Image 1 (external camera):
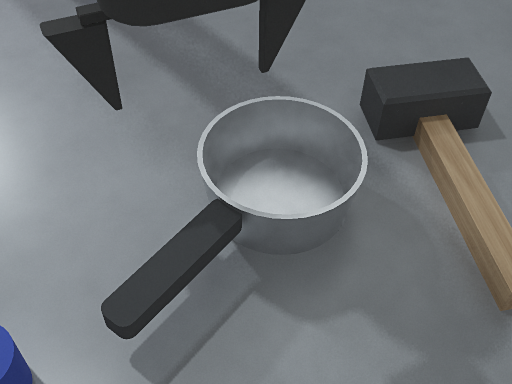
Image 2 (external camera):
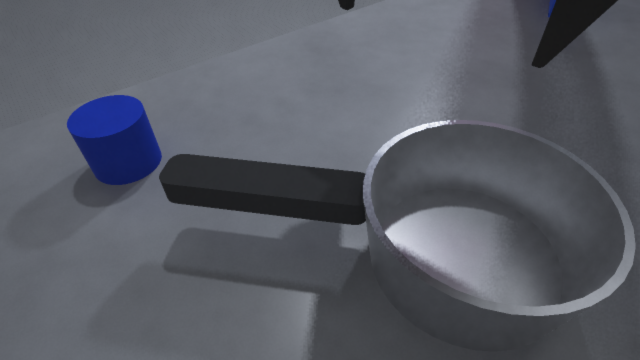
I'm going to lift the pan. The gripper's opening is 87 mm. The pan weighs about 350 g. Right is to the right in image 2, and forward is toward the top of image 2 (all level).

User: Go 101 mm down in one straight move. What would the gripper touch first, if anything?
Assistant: The pan
